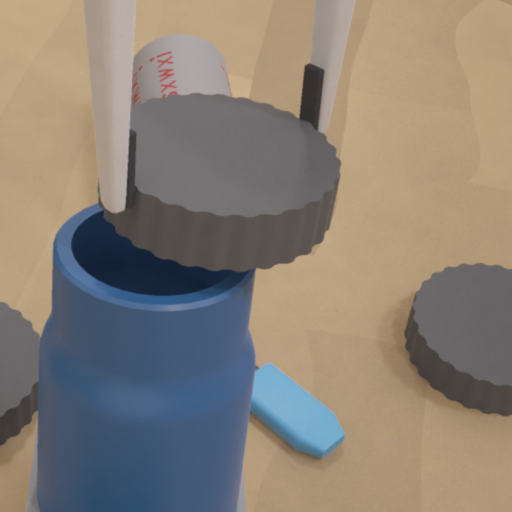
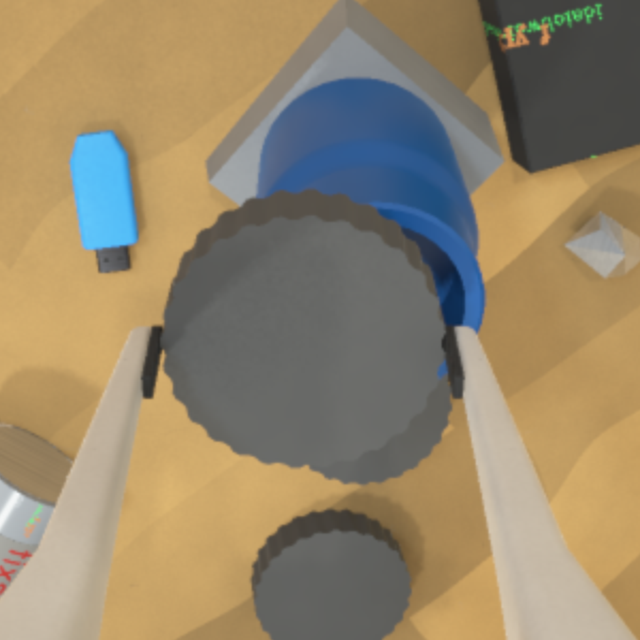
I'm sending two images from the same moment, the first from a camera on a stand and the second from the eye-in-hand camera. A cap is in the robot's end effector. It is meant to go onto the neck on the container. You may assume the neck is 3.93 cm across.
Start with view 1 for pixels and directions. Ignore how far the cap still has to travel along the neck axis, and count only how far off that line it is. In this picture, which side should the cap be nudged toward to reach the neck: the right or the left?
It should be nudged toward the left.
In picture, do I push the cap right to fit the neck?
No
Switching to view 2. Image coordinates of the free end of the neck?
[373, 308]
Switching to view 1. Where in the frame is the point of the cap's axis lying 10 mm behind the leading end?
[219, 157]
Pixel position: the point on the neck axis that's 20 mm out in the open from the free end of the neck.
[161, 155]
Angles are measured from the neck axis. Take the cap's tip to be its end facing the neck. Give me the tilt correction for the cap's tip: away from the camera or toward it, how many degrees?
Toward the camera, 2°
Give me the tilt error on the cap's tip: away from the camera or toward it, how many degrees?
Away from the camera, 2°
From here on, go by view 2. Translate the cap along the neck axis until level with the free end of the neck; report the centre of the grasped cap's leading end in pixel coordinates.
[303, 296]
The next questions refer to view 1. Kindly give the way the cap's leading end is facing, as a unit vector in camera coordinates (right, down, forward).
[-0.06, 0.84, 0.53]
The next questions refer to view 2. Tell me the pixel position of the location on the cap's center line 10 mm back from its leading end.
[302, 344]
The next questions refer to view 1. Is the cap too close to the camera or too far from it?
Too far
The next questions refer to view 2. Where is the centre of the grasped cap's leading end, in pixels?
[303, 316]
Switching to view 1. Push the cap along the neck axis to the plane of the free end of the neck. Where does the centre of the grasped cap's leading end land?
[210, 232]
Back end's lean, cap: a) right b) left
a
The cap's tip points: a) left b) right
a
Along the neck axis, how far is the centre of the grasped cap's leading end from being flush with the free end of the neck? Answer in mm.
7.2 mm
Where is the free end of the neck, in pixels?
[154, 246]
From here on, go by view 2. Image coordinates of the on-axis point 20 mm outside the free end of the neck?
[380, 369]
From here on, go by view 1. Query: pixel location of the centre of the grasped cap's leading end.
[213, 201]
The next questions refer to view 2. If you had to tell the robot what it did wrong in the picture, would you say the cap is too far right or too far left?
I'd say it's too far left.
